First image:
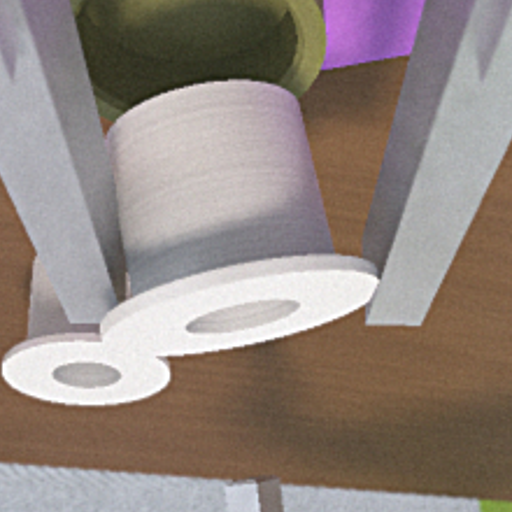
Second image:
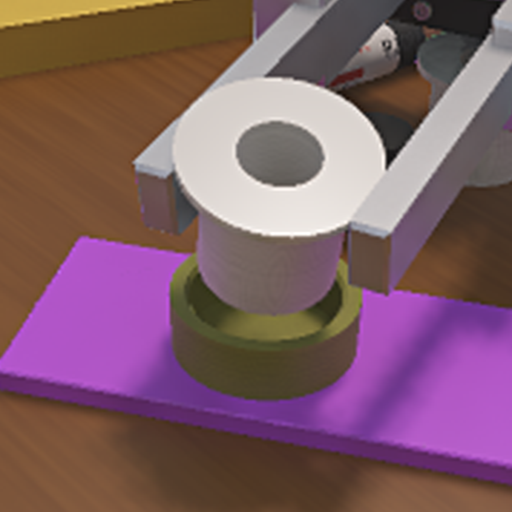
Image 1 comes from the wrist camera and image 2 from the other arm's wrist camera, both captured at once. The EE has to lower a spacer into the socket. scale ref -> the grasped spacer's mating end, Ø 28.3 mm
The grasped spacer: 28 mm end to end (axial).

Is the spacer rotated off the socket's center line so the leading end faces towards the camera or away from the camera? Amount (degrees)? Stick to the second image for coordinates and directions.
away, 16°
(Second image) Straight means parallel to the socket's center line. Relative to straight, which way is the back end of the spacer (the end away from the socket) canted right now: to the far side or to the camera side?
Camera side
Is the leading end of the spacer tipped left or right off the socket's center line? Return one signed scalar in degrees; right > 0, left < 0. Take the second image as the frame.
-3
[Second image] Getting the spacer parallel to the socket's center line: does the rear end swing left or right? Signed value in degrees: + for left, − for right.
3
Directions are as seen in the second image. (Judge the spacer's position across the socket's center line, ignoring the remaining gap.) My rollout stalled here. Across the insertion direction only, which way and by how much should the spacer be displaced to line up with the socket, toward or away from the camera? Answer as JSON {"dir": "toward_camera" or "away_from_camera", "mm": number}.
{"dir": "away_from_camera", "mm": 4.8}
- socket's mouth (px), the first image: (185, 51)
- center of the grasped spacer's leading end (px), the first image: (203, 129)
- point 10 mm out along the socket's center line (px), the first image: (185, 106)
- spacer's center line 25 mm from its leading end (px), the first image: (237, 295)
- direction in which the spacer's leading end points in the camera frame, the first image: [-0.20, -0.94, 0.27]
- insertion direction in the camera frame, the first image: [-0.03, -0.88, 0.48]
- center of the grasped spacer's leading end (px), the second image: (267, 259)
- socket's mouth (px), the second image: (266, 289)
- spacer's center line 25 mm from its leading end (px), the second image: (278, 167)
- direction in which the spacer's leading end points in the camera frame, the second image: [-0.10, 0.45, 0.89]
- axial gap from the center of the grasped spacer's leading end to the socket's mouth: 10.9 mm
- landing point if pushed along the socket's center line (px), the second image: (266, 303)
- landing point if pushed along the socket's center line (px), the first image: (202, 70)
